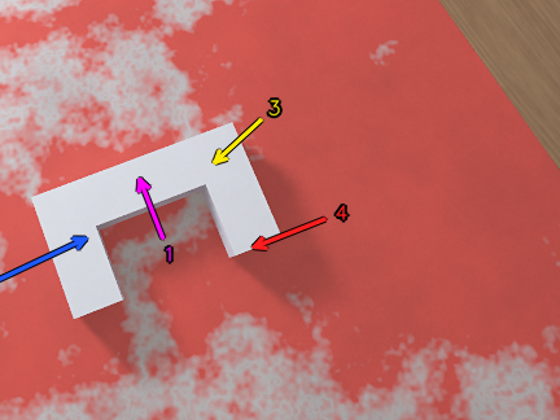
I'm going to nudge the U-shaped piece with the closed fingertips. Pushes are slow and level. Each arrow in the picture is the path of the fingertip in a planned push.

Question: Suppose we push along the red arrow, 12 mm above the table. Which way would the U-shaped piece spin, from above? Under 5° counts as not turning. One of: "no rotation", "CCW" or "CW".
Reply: CW
